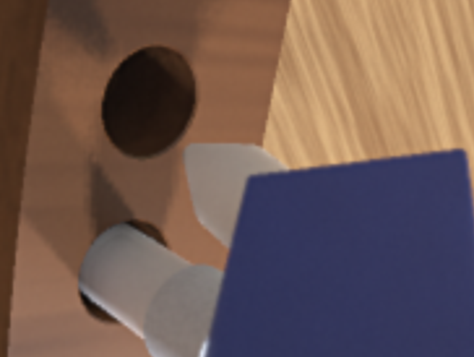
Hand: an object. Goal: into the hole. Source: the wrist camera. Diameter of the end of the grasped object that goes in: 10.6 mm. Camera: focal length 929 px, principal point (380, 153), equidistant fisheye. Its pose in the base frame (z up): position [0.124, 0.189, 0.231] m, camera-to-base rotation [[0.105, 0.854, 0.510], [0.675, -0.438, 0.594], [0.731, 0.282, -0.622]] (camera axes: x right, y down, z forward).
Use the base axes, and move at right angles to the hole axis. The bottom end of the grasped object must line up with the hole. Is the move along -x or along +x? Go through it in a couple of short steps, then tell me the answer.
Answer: Move down in the image ≈ -3.4 mm, along [0.70, -0.71, 0.00]
Move farther from the camera ≈ -3.2 mm, along [0.71, 0.70, 0.00]
x: -3.4 × 0.7 + -3.2 × 0.71 = -4.7 mm
So: -x
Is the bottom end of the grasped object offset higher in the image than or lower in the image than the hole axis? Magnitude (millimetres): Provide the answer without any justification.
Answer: 3.4 mm lower
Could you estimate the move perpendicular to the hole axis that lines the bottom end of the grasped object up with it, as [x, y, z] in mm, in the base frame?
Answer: [-4.7, 0.2, 0.0]
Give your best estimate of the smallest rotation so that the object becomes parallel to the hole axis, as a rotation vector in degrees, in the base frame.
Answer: [-8, -4, 0]
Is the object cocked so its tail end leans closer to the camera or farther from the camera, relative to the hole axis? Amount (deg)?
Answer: 3 deg closer
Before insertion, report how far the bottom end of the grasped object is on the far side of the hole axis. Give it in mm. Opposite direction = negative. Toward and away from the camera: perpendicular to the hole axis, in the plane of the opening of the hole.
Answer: 3.2
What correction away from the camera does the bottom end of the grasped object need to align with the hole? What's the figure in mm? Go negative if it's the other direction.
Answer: -3.2
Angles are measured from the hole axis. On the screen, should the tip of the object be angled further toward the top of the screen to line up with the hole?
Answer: No
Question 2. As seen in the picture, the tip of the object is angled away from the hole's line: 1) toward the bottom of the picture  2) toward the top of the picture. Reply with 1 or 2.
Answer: 2
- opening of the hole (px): (151, 102)
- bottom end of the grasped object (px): (192, 153)
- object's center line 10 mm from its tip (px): (237, 190)
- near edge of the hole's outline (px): (109, 82)
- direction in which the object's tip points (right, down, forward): [-0.63, -0.41, 0.66]
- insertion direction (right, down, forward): [-0.73, -0.28, 0.62]
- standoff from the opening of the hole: 7.0 mm
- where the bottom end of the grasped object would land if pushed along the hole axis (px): (159, 137)
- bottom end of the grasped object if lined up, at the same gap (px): (185, 117)
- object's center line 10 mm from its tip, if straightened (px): (247, 179)
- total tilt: 9 deg
